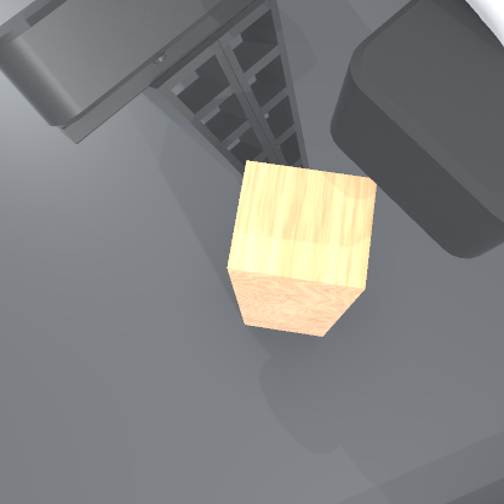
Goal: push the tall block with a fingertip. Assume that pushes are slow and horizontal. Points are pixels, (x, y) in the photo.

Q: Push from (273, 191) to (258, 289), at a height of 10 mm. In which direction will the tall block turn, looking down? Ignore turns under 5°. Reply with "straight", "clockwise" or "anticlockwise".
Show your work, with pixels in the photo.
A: In the photo, it goes mostly down.
The center of mass is at (294, 270). Projected to the push's height, it's at (289, 293).
The push's line passes left of the center of mass.
Pushing down, left of the center of mass, turns it counterclockwise.
Answer: anticlockwise
